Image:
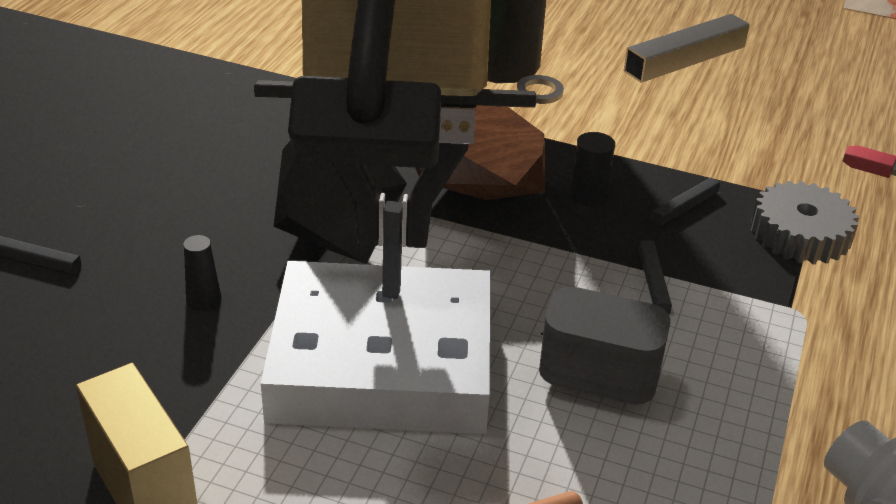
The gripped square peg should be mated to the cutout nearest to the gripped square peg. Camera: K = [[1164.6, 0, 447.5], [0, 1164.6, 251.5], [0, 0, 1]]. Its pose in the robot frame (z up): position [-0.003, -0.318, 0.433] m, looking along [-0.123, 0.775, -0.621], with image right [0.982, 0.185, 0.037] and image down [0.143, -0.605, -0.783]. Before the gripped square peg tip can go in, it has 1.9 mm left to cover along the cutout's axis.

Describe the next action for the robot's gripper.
Twist the gripped square peg 10° counterclockwise, as seen from its rear end. Shift the gripped square peg 3.4 mm left and 0.8 mm to the near side. Then slide it straight in.
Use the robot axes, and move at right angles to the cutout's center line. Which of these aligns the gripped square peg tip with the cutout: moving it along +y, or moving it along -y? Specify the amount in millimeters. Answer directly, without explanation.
1.5 mm -y
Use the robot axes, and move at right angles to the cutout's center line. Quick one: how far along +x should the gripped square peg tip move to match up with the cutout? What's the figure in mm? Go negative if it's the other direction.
-3.1
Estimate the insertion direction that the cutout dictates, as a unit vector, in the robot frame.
[0.00, 0.00, -1.00]
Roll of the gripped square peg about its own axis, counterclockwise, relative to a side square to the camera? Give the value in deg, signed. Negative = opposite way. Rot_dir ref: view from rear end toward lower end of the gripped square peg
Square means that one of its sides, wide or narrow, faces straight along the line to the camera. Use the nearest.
-13
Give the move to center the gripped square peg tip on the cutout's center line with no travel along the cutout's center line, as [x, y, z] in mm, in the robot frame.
[-3.1, -1.5, 0.0]
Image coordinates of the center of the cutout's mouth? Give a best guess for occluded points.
(384, 296)
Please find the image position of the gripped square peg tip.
(391, 292)
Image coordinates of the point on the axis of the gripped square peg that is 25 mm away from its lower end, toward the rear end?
(392, 254)
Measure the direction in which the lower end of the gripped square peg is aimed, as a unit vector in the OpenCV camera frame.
[-0.05, 0.77, 0.64]
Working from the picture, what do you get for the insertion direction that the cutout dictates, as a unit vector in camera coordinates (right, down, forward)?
[-0.04, 0.78, 0.62]
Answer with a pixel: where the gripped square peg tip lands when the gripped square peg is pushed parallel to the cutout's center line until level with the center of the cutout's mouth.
(391, 295)
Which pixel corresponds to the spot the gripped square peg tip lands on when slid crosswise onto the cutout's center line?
(384, 293)
